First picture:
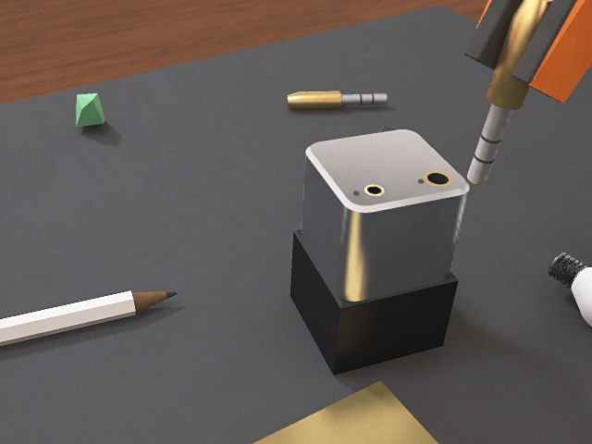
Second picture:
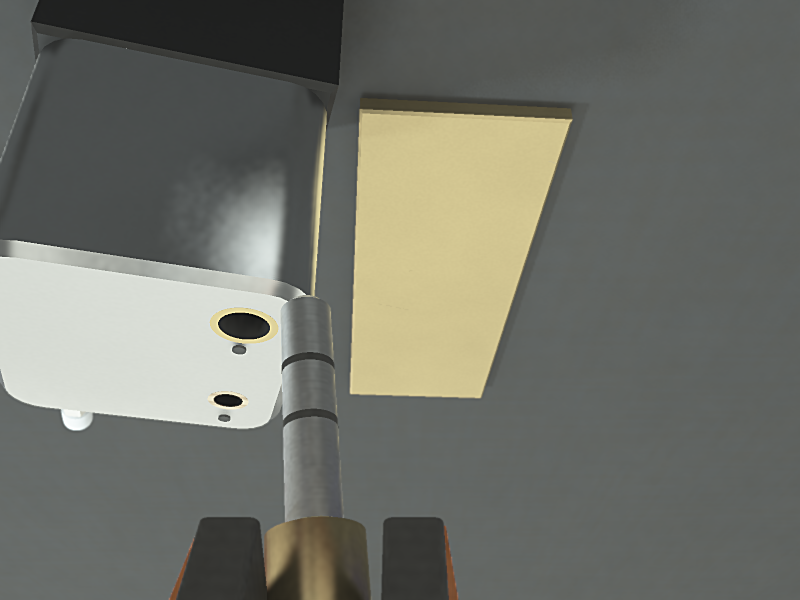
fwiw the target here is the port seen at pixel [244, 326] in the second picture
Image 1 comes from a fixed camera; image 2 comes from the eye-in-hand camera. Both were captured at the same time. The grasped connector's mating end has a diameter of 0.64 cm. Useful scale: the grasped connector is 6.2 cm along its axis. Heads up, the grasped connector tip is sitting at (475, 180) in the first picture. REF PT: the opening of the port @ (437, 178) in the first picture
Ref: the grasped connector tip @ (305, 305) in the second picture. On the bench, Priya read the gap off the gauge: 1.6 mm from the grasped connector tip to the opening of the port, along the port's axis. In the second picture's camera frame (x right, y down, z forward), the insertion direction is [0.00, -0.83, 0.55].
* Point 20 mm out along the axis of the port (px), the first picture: (448, 124)
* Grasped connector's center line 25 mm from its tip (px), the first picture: (499, 114)
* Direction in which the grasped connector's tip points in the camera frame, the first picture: [-0.12, 0.76, 0.64]
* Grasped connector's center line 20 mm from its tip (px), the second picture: (311, 449)
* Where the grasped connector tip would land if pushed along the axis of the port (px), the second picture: (306, 294)
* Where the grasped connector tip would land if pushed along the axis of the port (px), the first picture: (474, 184)
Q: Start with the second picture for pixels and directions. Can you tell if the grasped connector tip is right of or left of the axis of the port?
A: Right
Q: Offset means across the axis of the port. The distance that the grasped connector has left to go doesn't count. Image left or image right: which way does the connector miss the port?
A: Image right
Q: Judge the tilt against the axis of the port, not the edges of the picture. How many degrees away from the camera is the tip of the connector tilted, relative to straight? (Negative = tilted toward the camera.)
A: 2°
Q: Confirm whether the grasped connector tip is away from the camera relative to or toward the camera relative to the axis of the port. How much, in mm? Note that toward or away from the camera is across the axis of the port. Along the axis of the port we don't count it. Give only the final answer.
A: Toward, 9 mm
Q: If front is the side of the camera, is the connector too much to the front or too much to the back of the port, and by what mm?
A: Too much to the front, 9 mm.
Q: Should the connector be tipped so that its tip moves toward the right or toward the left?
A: Its tip should move toward the right.
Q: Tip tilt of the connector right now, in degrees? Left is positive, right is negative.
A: +5°
